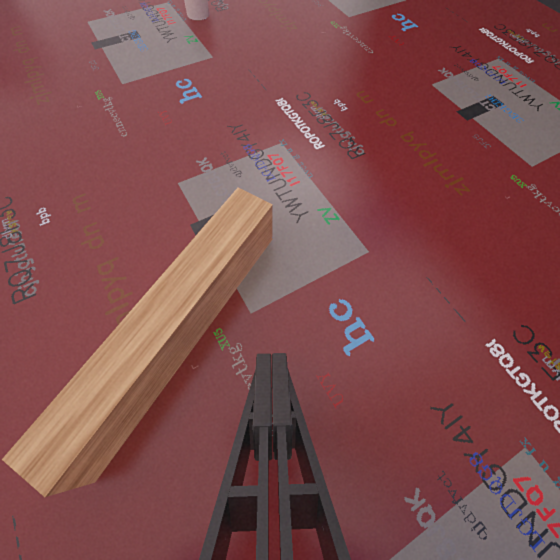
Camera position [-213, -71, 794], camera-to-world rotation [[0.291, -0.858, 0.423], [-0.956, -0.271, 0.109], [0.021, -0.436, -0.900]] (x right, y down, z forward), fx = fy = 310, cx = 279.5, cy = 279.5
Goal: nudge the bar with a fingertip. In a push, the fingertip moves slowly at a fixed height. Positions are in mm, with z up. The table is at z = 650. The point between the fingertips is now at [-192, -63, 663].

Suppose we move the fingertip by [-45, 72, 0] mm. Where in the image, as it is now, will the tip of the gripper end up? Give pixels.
[51, 428]

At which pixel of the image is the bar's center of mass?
[173, 319]

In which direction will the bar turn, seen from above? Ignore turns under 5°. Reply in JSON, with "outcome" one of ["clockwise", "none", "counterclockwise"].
{"outcome": "clockwise"}

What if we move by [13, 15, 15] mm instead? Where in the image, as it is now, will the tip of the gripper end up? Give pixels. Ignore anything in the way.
[244, 317]

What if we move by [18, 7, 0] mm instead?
[269, 323]

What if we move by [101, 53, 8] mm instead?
[234, 156]
